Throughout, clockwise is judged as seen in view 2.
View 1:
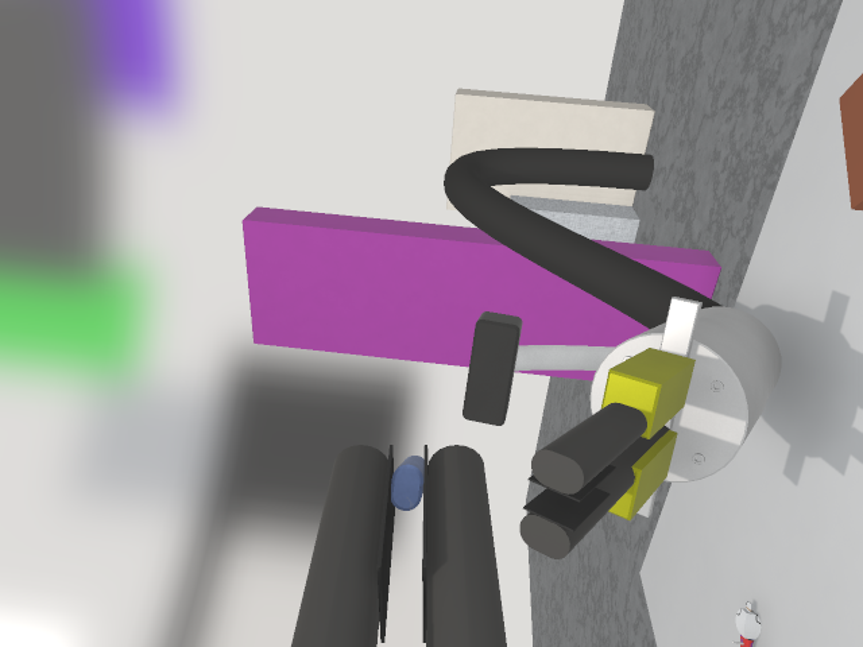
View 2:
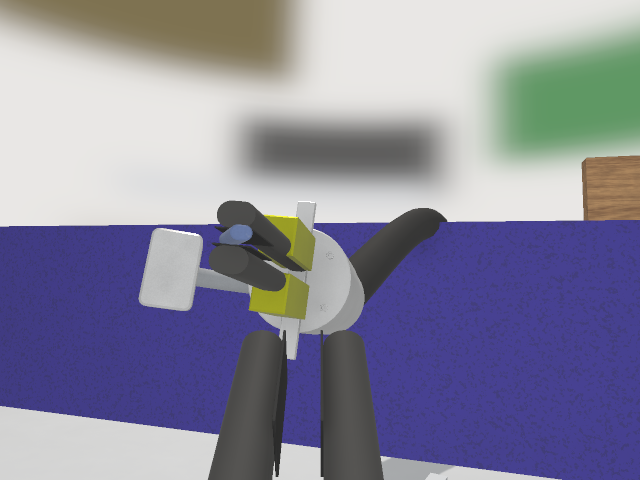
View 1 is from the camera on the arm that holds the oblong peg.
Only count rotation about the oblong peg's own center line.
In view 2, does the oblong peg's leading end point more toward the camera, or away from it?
toward

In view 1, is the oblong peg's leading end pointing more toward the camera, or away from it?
away

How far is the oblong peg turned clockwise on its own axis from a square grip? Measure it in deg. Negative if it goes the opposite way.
-6
